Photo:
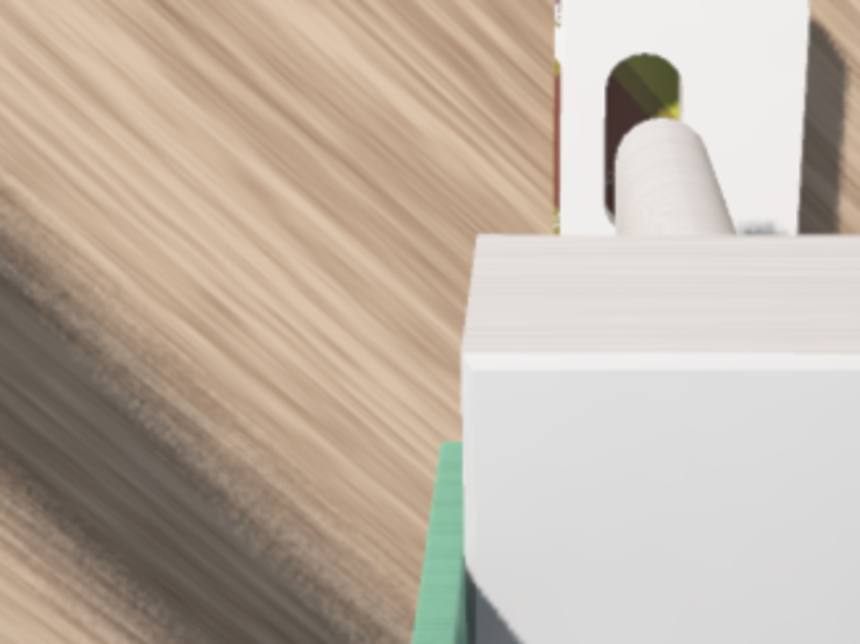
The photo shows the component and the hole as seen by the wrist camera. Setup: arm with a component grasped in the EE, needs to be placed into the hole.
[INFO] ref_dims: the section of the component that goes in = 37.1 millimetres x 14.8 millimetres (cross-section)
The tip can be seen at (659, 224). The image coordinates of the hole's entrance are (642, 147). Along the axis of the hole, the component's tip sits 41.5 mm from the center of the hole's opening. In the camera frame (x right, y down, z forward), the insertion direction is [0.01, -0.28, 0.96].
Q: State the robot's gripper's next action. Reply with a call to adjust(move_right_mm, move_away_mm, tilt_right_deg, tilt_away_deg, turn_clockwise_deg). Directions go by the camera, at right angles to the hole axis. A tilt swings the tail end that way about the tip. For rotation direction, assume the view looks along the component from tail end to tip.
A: adjust(0.0, -0.1, 0, 0, 0)
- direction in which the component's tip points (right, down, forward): [0.01, -0.28, 0.96]
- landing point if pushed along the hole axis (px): (642, 147)
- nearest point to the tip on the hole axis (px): (659, 224)
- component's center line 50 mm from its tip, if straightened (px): (690, 364)
